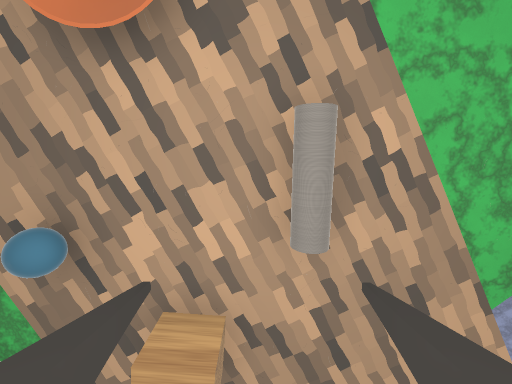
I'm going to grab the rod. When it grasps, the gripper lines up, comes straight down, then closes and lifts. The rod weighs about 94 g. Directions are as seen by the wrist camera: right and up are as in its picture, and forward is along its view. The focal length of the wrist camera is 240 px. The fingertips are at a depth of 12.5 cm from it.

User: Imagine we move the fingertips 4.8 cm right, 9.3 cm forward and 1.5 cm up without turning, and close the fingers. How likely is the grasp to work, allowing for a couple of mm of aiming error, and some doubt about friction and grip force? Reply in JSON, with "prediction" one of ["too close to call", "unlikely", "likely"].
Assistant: {"prediction": "likely"}

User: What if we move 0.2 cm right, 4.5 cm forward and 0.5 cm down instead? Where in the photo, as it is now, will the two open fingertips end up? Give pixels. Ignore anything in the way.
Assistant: (181, 268) and (336, 268)

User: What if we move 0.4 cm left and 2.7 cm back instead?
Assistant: (111, 311) and (381, 312)

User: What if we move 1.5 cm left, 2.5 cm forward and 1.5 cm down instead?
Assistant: (145, 293) and (320, 294)

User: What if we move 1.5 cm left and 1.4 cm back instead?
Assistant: (104, 297) and (342, 298)

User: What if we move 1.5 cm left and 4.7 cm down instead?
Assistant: (122, 375) and (333, 376)

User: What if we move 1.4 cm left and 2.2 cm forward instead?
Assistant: (143, 271) and (323, 272)

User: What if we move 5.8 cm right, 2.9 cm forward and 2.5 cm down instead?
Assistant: (261, 306) and (432, 307)

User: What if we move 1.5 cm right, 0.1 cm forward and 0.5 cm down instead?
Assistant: (180, 294) and (390, 295)
